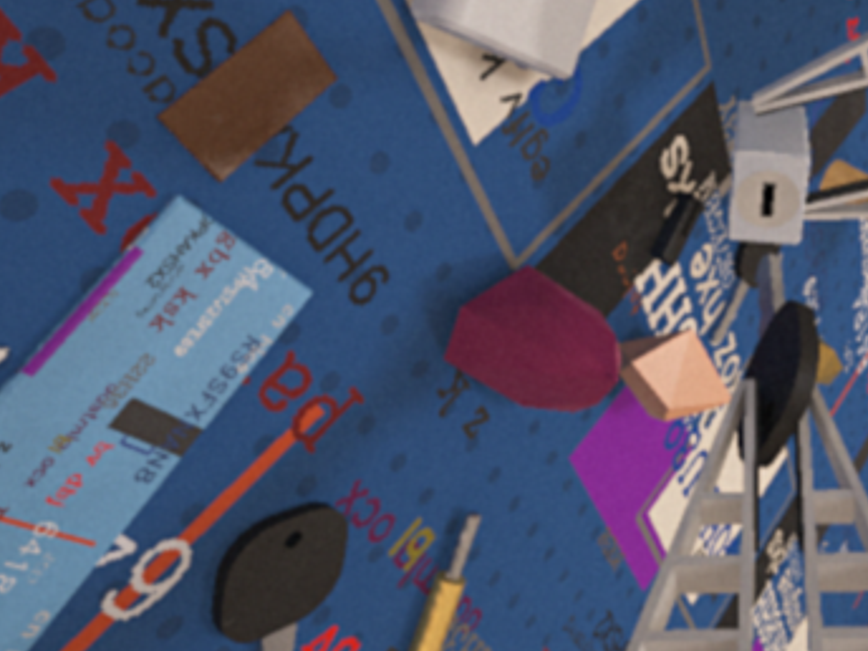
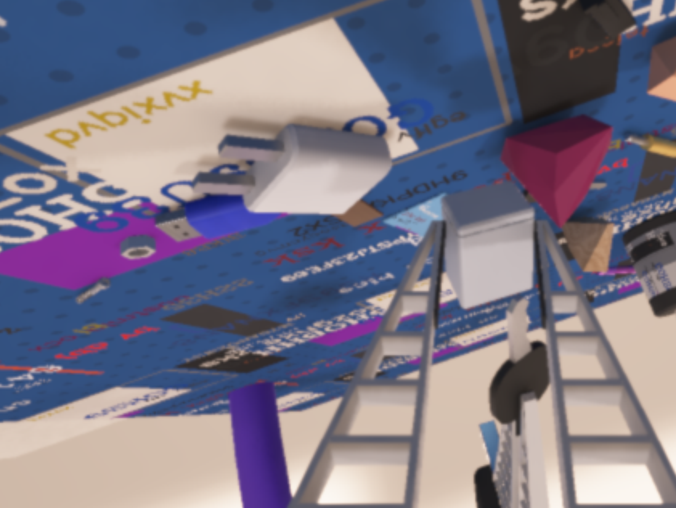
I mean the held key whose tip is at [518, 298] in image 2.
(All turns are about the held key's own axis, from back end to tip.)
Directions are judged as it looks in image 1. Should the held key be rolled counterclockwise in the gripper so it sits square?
Yes
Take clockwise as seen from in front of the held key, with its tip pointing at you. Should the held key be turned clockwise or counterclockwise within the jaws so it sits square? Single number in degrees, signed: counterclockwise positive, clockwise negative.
-25
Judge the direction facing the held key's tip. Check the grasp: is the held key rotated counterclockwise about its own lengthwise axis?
Yes
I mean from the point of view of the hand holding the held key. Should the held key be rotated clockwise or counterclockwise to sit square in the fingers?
Counterclockwise
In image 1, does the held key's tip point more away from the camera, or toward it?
Away
